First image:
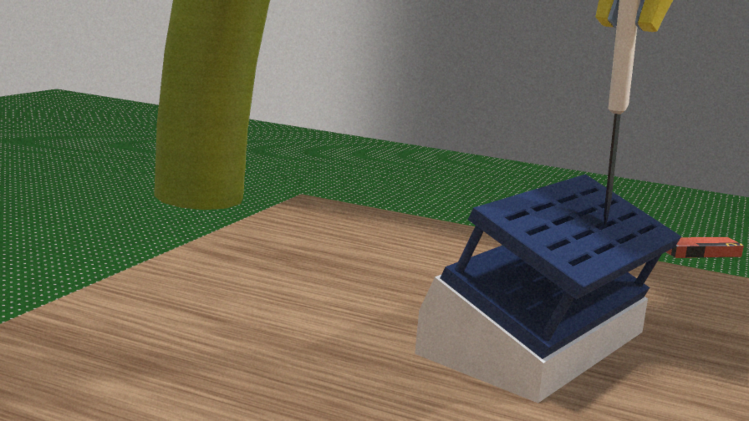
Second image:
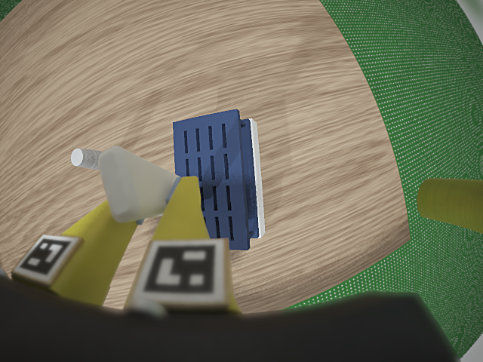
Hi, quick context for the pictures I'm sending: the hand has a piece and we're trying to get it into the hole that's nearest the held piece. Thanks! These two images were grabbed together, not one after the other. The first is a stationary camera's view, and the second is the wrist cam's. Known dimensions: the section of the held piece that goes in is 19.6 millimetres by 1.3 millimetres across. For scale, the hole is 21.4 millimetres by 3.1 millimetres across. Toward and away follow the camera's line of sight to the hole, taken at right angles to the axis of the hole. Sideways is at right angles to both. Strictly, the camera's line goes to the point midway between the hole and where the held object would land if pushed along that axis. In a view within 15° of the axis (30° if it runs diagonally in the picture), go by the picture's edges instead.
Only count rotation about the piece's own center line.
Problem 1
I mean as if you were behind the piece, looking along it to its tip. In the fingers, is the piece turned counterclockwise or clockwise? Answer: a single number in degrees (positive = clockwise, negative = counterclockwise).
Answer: -18.8

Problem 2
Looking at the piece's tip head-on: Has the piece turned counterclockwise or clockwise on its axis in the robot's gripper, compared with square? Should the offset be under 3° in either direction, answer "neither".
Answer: Clockwise

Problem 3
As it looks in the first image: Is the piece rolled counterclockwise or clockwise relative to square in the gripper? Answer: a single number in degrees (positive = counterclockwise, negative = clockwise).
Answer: +18.8

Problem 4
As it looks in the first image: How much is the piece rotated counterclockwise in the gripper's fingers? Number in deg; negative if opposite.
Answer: +18.8

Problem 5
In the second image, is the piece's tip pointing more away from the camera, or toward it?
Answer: Away
